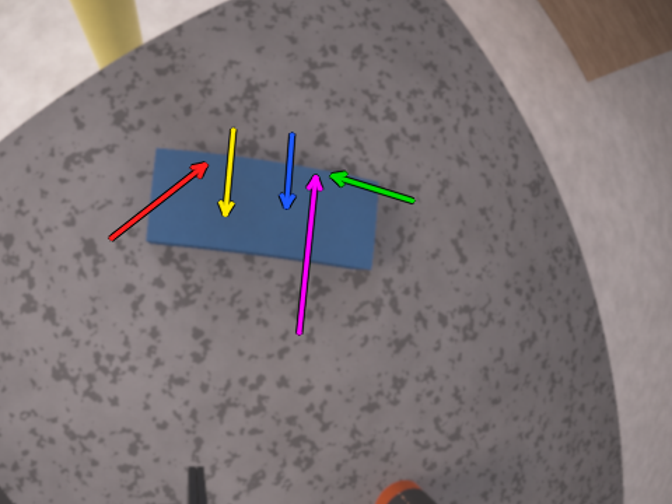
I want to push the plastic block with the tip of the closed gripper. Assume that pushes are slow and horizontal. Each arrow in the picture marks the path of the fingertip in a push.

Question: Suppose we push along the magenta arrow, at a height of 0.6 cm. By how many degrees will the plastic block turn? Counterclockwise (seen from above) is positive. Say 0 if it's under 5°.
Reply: 40
